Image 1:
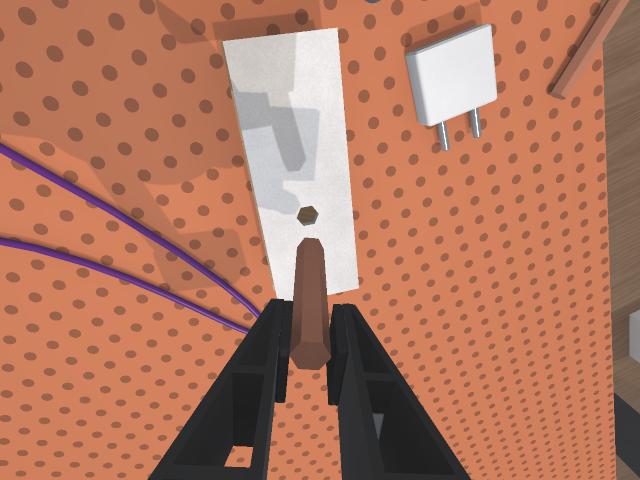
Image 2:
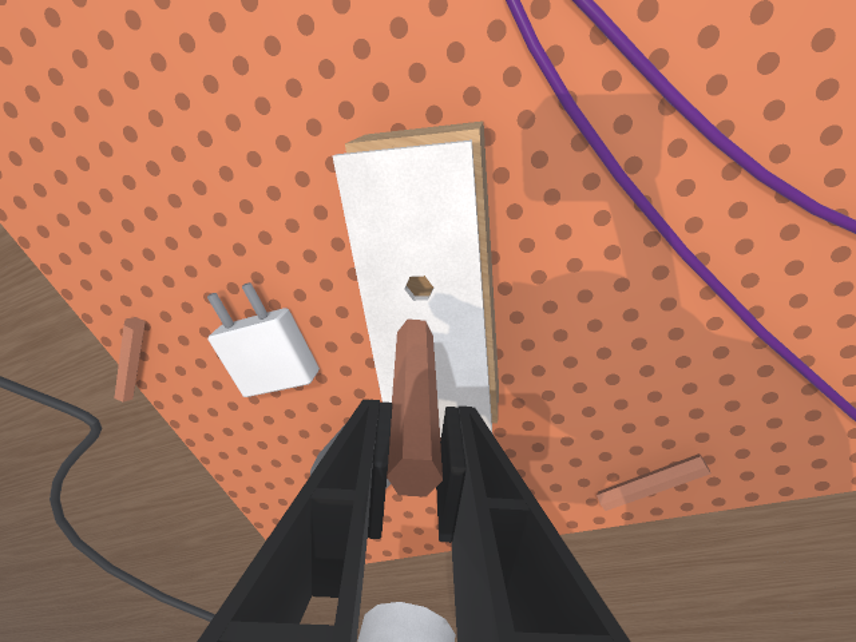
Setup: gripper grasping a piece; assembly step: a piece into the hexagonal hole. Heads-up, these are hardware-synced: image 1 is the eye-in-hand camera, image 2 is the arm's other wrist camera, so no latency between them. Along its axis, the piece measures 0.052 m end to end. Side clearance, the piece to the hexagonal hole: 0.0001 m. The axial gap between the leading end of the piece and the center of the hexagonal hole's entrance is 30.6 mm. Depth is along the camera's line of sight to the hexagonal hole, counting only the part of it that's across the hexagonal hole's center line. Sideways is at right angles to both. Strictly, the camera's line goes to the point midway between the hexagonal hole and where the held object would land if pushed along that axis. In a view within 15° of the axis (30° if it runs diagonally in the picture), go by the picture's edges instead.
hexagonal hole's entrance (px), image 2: (419, 288)
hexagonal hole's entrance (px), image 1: (307, 215)
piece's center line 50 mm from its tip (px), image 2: (414, 470)
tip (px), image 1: (310, 248)
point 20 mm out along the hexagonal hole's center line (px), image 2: (407, 316)
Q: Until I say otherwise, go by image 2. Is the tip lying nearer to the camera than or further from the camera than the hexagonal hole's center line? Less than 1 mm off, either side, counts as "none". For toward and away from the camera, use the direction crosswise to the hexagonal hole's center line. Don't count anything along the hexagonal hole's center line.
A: nearer
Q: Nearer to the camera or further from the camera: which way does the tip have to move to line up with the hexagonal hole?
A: further
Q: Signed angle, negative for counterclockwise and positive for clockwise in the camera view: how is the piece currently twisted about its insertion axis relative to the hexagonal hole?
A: 13°
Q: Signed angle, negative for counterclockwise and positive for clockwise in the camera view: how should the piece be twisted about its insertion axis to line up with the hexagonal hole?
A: -13°
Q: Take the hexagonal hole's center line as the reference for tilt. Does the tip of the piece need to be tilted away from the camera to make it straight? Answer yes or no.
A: no
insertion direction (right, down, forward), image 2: [0.16, -0.47, 0.87]
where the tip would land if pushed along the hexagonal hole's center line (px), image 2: (431, 287)
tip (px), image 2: (415, 333)
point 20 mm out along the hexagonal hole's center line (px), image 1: (316, 233)
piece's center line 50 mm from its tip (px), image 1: (310, 350)
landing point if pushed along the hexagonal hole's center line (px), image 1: (298, 218)
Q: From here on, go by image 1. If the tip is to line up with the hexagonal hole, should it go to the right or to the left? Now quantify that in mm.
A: right, 4.3 mm
